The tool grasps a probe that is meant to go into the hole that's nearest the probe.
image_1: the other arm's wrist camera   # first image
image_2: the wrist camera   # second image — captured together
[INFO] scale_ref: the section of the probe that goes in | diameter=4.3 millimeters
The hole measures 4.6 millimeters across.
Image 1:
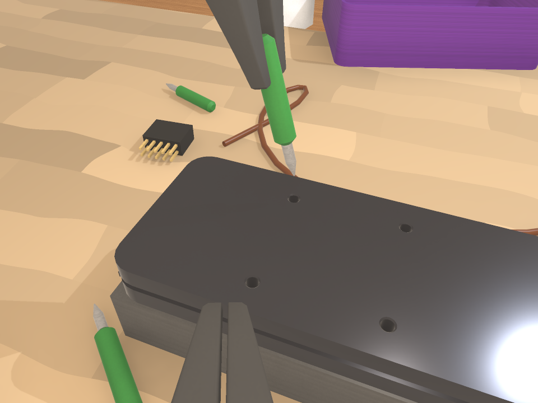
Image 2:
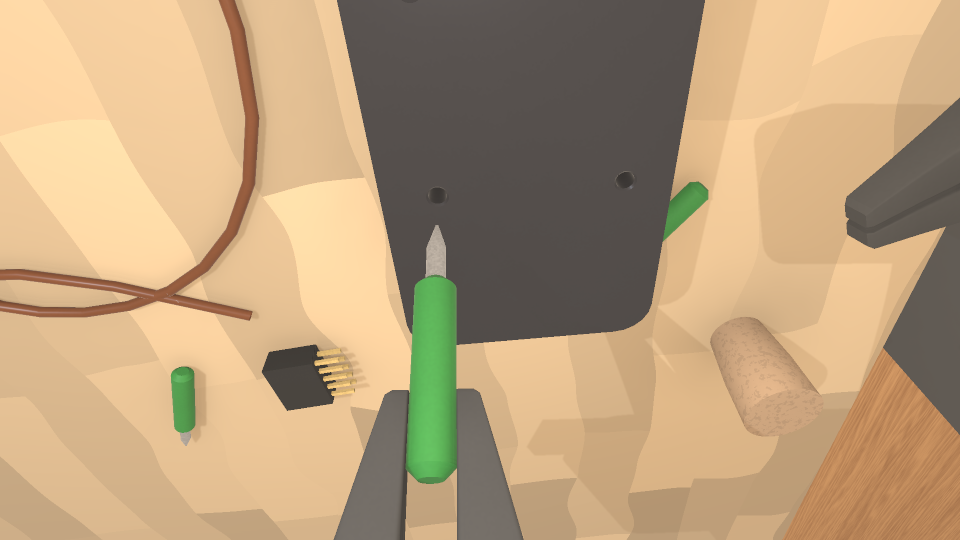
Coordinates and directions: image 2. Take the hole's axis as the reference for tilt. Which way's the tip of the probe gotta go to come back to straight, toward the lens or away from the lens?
Away
